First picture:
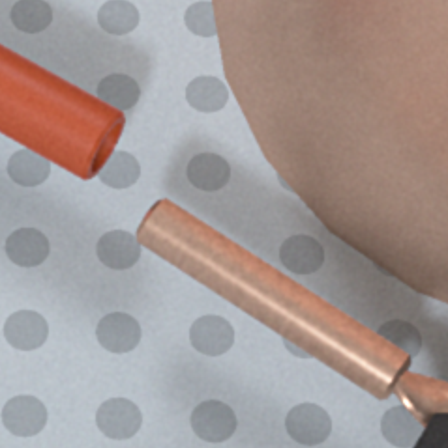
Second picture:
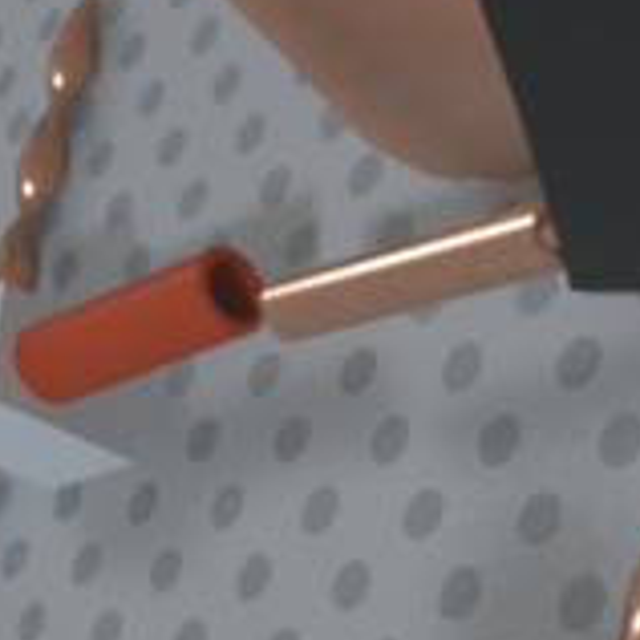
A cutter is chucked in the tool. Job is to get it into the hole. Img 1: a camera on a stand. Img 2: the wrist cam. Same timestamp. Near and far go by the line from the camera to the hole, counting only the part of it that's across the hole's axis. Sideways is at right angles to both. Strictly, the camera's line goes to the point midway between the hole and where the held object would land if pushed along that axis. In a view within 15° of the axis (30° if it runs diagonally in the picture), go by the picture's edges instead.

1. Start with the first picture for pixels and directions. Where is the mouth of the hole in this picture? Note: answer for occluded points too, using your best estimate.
(106, 147)
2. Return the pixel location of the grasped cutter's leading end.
(147, 217)
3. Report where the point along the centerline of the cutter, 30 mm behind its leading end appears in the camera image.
(386, 372)
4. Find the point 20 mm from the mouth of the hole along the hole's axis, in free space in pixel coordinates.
(265, 236)
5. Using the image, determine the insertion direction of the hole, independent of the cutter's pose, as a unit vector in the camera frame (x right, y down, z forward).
[-0.83, -0.47, 0.30]
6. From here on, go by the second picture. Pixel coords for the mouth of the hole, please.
(234, 289)
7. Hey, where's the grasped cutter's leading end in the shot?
(280, 312)
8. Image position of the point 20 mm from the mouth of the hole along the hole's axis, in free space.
(385, 229)
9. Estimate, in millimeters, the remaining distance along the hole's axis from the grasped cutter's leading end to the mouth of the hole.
8.5 mm
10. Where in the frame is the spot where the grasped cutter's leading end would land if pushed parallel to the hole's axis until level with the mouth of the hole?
(218, 335)
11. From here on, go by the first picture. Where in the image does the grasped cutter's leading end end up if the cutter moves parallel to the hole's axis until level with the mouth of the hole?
(80, 179)
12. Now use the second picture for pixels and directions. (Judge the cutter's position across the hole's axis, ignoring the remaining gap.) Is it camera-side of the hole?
Yes.
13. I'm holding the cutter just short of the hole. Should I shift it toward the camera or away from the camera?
I should shift it away from the camera.
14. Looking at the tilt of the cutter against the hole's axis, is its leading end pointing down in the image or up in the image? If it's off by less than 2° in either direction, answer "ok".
up
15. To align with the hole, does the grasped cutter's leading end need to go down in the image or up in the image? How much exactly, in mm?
up, 3.3 mm
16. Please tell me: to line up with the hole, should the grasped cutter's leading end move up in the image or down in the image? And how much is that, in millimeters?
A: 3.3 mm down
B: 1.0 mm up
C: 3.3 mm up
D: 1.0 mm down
C
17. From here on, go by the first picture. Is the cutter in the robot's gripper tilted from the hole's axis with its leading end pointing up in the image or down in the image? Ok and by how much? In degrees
up, 3°
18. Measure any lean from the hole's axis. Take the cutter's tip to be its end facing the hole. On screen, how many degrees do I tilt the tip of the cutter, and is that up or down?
3°, down
